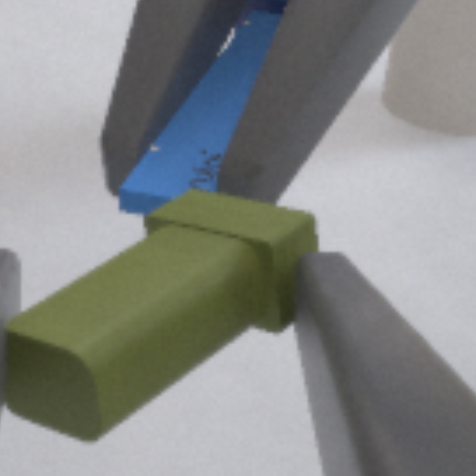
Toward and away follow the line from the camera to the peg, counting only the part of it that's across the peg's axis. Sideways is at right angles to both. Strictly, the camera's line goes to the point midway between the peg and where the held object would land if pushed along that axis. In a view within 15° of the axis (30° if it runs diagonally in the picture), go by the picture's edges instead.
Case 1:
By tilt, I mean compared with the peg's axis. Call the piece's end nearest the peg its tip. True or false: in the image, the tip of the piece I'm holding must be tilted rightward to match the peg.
False
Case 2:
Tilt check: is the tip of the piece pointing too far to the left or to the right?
right
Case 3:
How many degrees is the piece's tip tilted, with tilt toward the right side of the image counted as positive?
19.0°
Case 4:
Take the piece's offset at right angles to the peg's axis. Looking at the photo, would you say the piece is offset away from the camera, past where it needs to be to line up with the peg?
No
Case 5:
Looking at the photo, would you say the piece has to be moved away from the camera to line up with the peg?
Yes
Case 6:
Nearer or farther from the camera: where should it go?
farther
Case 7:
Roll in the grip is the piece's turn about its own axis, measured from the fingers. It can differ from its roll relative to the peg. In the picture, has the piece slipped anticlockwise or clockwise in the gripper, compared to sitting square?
anticlockwise
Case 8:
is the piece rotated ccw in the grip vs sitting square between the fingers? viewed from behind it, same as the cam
yes
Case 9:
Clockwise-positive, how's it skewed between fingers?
-10.5°
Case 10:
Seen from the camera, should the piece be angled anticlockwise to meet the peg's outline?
No
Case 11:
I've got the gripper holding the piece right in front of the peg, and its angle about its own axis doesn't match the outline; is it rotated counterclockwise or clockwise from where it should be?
It's rotated 11.4° counterclockwise from where it should be.
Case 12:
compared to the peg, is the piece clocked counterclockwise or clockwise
counterclockwise
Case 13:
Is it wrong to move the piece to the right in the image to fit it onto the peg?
Yes
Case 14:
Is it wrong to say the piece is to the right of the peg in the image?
No
